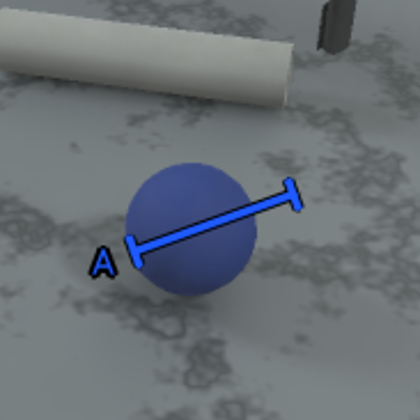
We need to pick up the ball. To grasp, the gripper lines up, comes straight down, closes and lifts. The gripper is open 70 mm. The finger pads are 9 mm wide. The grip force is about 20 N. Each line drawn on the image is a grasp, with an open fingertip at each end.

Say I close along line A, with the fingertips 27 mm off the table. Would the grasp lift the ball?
Yes.
